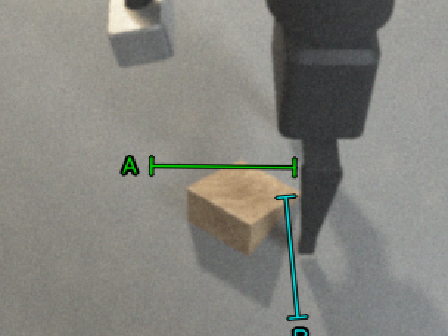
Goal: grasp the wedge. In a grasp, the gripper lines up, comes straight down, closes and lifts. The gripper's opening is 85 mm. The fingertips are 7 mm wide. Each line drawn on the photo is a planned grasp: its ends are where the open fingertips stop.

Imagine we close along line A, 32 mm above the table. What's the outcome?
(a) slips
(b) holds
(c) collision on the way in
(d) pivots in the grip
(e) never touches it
e
